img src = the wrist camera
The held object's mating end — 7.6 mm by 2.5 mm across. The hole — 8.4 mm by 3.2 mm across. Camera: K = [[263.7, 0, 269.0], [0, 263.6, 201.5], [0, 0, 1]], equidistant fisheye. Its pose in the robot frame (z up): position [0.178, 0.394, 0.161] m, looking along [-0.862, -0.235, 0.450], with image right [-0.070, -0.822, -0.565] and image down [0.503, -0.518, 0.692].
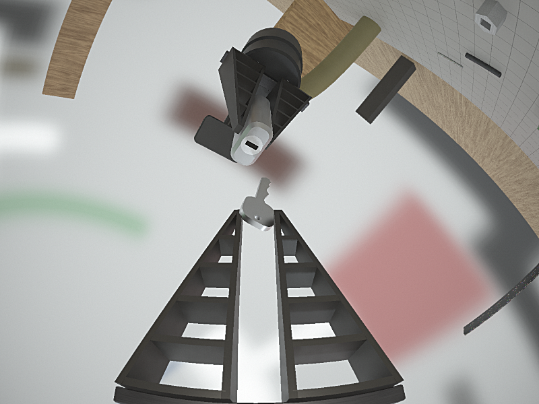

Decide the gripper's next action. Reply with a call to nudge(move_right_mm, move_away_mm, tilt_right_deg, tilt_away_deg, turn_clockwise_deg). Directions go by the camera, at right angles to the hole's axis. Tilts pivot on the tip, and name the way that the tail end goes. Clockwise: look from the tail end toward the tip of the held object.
nudge(-9.6, -21.0, 8, 6, 3)
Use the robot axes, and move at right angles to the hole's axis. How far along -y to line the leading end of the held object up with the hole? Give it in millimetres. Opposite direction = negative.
-19
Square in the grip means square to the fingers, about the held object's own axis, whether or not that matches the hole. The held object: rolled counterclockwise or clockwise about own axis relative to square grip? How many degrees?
clockwise, 29°
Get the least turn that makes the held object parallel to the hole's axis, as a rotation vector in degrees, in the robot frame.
[1, -1, -10]
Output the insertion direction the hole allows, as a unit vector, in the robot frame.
[-0.98, 0.17, -0.08]
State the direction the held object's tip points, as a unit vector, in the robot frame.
[-1.00, -0.01, -0.07]
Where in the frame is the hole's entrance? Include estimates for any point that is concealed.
[251, 145]
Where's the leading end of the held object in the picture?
[266, 179]
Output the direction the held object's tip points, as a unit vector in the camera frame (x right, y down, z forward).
[0.12, -0.54, 0.83]
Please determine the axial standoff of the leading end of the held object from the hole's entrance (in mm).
8 mm
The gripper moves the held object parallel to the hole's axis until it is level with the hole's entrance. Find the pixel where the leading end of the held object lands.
[266, 173]
